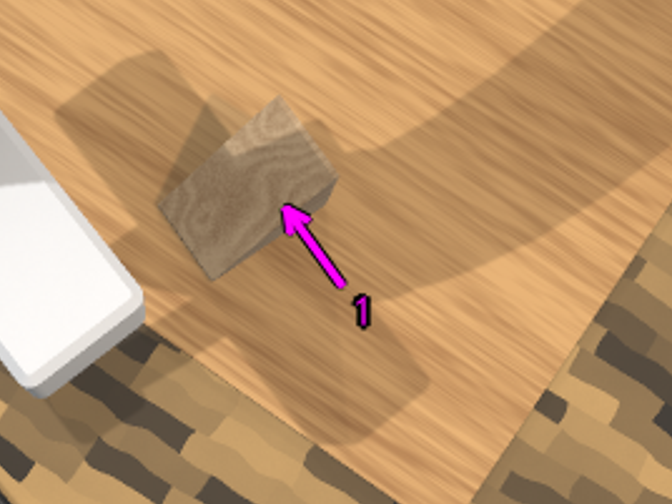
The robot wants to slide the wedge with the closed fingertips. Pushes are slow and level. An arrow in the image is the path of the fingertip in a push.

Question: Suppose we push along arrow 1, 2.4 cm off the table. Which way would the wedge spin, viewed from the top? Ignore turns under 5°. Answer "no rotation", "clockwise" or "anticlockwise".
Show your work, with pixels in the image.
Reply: The push goes from (341, 284) to (286, 209).
In the image, it goes mostly up.
The center of mass is at (260, 184). Projected to the push's height, it's at (262, 177).
The push's line passes through the center of mass.
Pushing up, through the center of mass, slides it with almost no turn.
Answer: no rotation
